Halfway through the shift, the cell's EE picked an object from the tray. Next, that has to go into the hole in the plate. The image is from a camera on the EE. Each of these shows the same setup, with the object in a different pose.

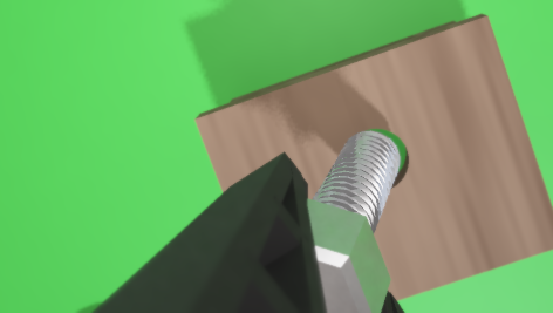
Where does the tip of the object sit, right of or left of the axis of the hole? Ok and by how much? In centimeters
0.06 cm left
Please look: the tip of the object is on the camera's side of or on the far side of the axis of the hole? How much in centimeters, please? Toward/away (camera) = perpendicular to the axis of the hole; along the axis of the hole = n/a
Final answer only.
0.19 cm to the camera's side
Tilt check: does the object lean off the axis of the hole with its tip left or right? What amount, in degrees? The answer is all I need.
17° right

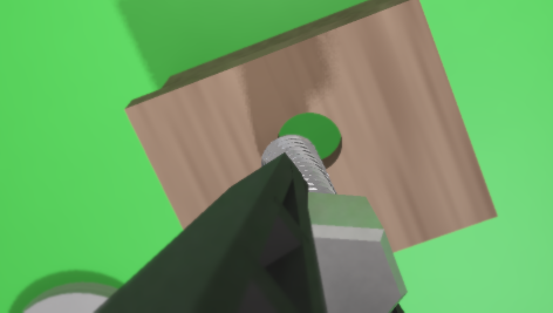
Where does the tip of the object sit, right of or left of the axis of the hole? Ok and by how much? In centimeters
0.39 cm left
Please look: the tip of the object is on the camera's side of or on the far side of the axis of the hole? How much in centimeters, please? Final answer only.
0.32 cm to the far side
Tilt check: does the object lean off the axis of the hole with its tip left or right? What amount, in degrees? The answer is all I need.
11° left

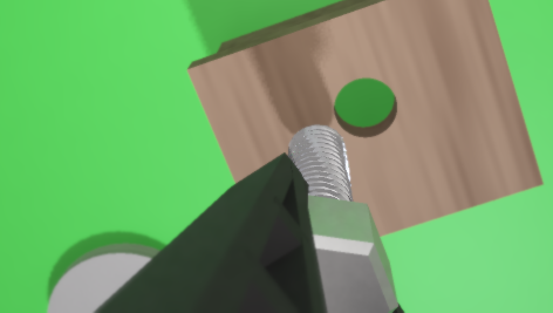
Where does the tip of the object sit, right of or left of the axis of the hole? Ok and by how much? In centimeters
1.09 cm left
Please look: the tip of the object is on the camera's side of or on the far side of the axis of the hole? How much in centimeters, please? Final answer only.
0.53 cm to the far side
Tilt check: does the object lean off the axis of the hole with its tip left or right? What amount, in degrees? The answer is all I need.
1° left

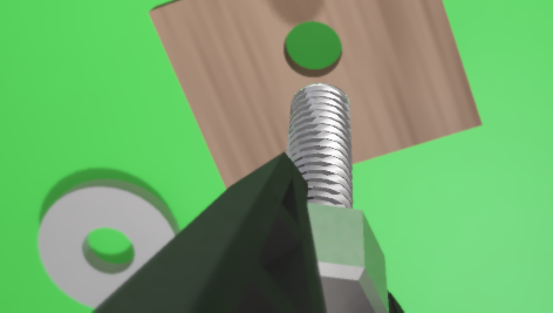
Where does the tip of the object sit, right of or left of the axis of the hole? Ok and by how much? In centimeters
0.37 cm right
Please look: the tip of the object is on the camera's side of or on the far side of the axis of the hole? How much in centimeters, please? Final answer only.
0.40 cm to the far side
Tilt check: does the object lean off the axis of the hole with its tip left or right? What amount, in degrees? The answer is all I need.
4° left
